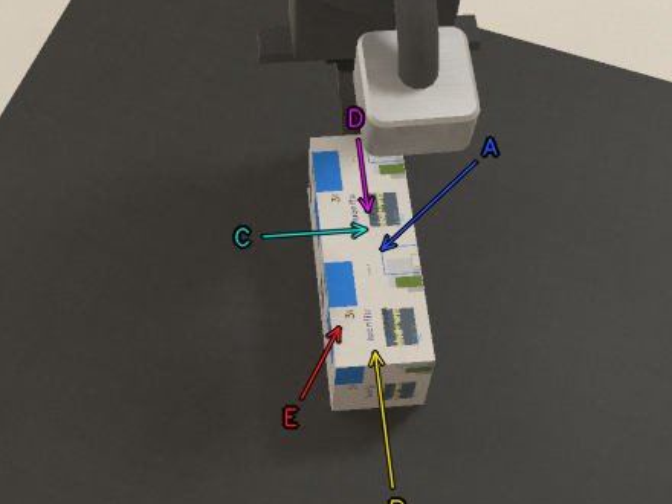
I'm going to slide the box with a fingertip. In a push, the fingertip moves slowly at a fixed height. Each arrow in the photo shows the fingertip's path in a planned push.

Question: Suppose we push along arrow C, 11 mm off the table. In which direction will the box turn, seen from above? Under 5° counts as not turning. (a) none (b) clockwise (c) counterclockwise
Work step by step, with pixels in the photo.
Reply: The push goes from [263, 236] to [365, 229].
In the photo, it goes mostly right.
The center of mass is at [366, 268]. Projected to the push's height, it's at [364, 281].
The push's line passes above the center of mass.
Pushing right, above the center of mass, turns it clockwise.
Answer: b
